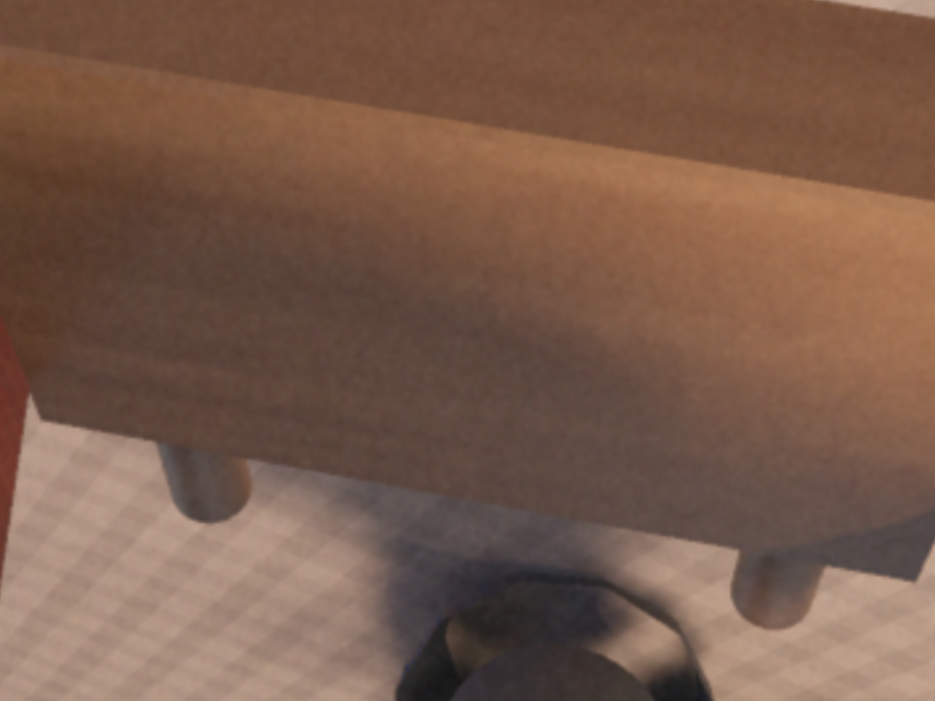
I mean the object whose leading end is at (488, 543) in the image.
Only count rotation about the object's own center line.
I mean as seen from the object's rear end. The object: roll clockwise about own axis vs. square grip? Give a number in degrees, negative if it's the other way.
+11
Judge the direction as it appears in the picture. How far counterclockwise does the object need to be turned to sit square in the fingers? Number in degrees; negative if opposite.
+11
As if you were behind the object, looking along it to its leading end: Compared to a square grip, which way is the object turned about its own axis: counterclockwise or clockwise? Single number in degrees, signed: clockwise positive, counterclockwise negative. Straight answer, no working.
+11
